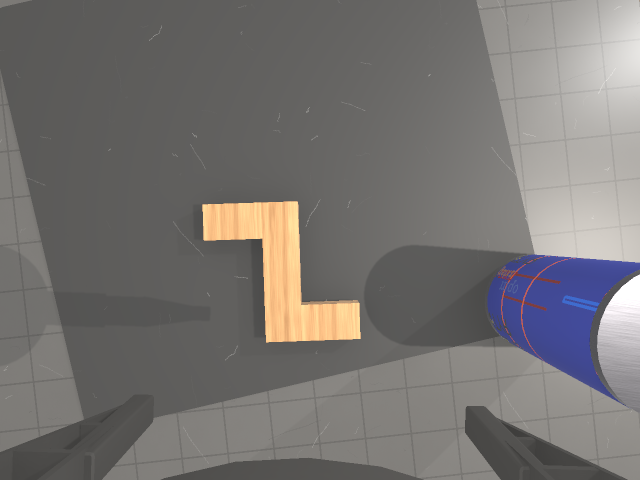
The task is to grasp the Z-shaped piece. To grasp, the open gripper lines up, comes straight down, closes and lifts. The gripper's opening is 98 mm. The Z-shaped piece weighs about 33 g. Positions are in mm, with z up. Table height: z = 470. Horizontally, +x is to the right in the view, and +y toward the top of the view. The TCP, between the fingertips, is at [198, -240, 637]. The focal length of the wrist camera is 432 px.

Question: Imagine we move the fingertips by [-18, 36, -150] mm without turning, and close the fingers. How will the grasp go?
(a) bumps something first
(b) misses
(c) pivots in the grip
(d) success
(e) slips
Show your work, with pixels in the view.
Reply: Open fingertips: [211, 264] and [359, 269]
Their height above the table: 17 mm
Way in: clear.
Between the pads: nothing. They close 4 mm short of it.
Answer: b
